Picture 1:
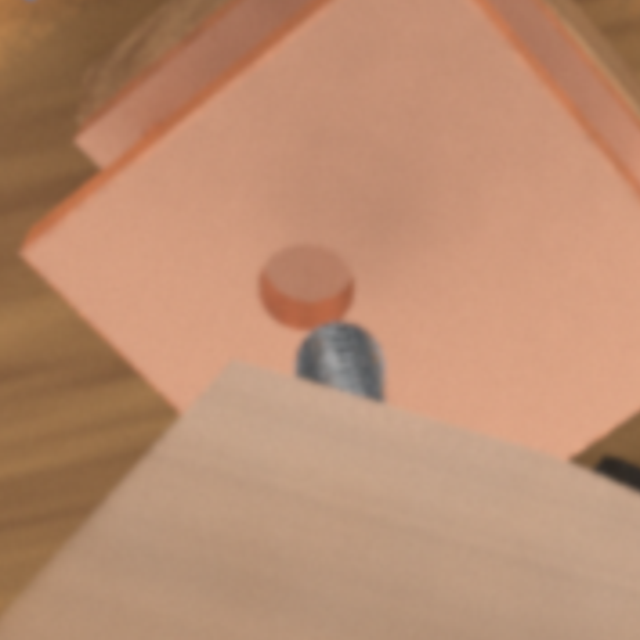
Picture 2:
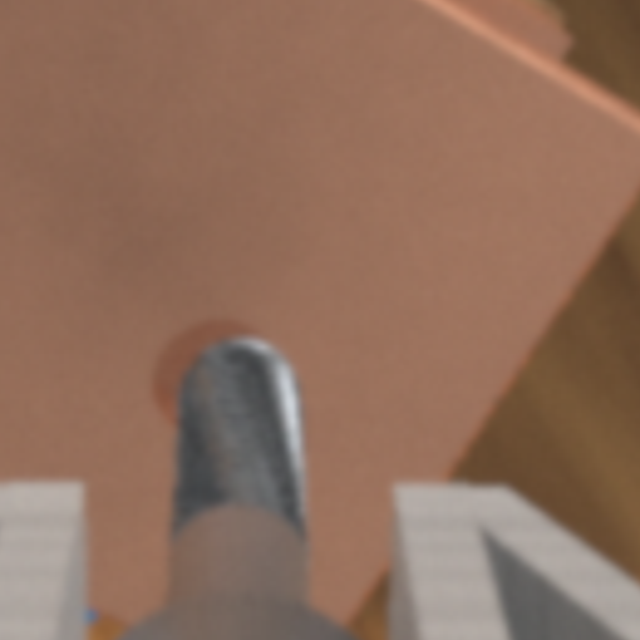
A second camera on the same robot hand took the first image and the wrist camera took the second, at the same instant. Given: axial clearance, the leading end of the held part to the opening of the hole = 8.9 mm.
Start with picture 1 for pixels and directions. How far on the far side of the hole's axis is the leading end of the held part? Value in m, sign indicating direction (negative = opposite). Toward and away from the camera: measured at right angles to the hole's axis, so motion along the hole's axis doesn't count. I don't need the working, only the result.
+0.001
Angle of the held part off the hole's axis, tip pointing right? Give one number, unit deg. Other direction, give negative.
-1
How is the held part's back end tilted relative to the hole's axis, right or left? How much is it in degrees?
1° right
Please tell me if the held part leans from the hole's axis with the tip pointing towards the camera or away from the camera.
Away
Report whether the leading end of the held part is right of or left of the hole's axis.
Right
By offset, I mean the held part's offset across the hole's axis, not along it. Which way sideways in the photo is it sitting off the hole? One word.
right
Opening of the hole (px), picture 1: (306, 288)
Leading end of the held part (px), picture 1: (339, 360)
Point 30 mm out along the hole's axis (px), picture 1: (277, 517)
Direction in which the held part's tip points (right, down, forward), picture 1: [-0.03, -0.32, 0.95]
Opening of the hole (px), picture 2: (218, 381)
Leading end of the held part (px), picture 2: (240, 393)
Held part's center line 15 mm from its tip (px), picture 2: (238, 521)
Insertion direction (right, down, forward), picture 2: [-0.14, -0.32, 0.94]
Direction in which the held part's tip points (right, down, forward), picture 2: [-0.03, -0.32, 0.95]
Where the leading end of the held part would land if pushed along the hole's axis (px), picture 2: (222, 329)
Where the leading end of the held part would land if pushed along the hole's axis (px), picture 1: (344, 302)
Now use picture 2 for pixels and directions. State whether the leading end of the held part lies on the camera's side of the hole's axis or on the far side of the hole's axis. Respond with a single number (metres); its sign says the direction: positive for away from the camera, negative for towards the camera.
-0.003
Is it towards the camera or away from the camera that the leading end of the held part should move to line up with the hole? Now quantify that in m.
0.003 m away
